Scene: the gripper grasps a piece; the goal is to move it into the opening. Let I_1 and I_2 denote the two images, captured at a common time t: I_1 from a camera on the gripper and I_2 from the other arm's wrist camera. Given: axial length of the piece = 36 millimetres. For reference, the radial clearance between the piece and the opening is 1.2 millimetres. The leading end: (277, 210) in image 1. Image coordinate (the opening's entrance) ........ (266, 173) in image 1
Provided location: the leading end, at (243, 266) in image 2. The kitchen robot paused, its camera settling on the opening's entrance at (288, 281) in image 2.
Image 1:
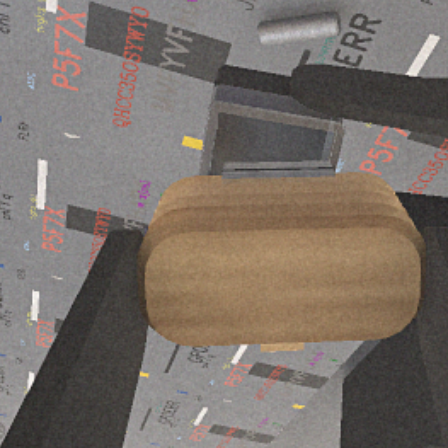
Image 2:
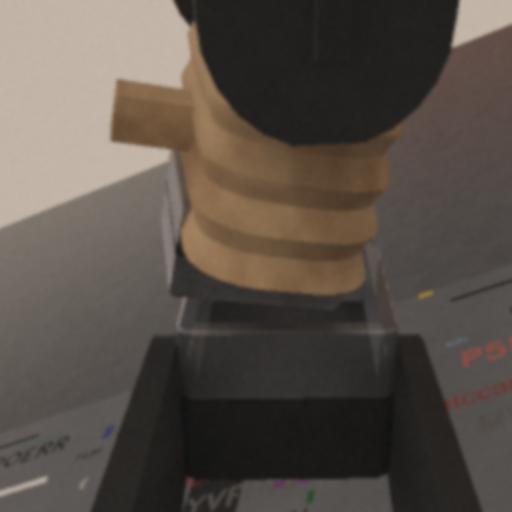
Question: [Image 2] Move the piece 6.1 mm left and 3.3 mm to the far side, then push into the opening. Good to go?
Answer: Not yet. That move goes the wrong way. Swing the piece's tail end 11.2 degrees left, pivoting on its leading end. Twist it 10.9 degrees clockwise, as seen from its tail end. Shift the piece 6.1 mm right and 3.3 mm to the far side. Then slide it straight in.
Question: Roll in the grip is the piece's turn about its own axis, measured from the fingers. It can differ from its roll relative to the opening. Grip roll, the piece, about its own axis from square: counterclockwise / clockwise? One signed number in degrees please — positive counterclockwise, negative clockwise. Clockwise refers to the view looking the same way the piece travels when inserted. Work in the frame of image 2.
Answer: 0.2
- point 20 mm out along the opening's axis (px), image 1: (264, 224)
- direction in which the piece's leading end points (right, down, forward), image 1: [-0.07, -0.23, 0.97]
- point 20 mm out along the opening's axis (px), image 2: (288, 146)
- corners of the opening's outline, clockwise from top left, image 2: (211, 247), (364, 247), (381, 322), (194, 322)
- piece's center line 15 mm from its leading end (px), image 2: (264, 163)
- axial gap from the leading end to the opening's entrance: 4.0 mm
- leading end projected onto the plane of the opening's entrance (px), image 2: (244, 292)
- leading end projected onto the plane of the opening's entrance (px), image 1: (277, 200)
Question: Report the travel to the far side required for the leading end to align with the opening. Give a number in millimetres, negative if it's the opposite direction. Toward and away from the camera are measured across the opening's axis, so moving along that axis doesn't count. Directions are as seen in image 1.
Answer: -6.5
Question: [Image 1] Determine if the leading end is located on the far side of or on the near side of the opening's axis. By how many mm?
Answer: far side, 6.5 mm
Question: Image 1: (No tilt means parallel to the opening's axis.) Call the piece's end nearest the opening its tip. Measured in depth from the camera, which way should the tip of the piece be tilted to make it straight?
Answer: Toward the camera
